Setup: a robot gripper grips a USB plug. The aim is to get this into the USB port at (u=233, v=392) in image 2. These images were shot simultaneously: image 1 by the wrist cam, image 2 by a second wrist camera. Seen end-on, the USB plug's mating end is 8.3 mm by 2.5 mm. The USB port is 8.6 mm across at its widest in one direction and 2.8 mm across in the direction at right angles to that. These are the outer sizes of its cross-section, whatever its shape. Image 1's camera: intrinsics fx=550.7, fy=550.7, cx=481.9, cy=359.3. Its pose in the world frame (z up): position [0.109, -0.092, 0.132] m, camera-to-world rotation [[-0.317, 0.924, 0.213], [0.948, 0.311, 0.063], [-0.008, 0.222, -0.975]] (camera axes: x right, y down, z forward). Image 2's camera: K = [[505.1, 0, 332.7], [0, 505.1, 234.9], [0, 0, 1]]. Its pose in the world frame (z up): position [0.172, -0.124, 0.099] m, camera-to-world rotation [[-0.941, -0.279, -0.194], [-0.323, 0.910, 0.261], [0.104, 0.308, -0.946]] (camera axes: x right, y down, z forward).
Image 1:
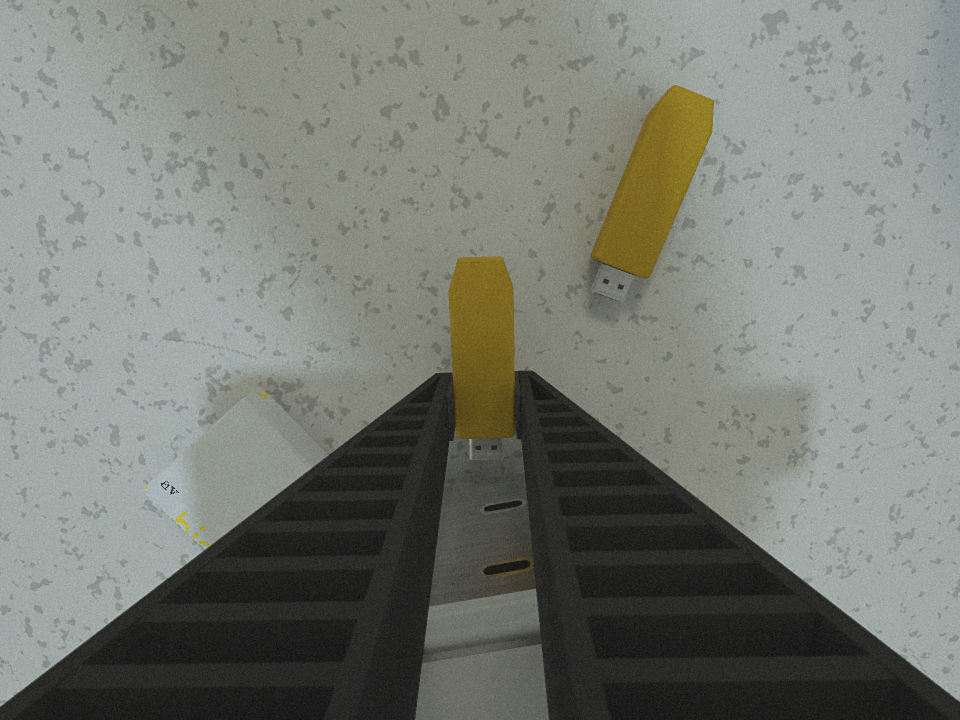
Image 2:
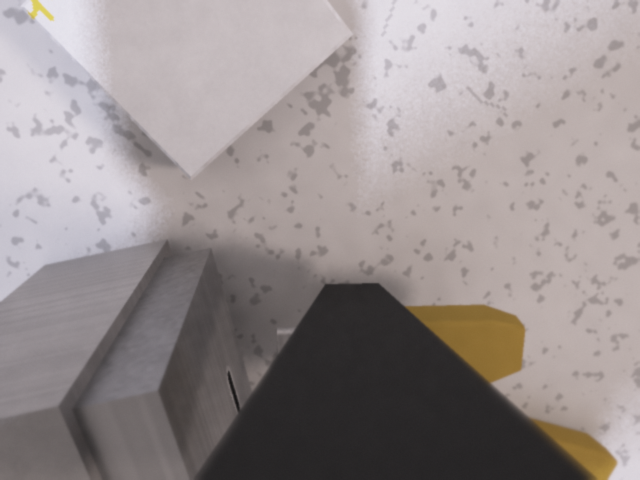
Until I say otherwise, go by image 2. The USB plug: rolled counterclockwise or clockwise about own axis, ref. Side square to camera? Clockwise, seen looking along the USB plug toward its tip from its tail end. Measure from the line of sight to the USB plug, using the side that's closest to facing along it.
Counterclockwise
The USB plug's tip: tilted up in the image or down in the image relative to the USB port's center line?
Up
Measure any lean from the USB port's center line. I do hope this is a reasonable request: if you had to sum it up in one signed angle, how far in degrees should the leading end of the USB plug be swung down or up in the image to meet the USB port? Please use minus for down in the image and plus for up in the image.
-11°
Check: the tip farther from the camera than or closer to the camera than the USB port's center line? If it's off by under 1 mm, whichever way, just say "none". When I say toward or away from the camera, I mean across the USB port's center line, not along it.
Farther
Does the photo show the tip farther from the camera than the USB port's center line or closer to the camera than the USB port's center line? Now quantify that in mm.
6.2 mm farther
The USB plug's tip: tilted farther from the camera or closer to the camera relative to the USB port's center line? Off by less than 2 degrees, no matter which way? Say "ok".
ok
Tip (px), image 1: (486, 458)
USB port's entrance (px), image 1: (503, 506)
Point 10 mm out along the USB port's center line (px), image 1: (494, 464)
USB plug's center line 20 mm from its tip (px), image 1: (484, 377)
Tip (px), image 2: (277, 347)
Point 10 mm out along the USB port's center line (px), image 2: (289, 380)
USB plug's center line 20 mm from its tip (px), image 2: (381, 345)
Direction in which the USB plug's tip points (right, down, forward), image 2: [-1.00, 0.02, 0.01]
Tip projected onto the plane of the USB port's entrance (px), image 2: (234, 357)
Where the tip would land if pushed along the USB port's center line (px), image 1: (493, 490)
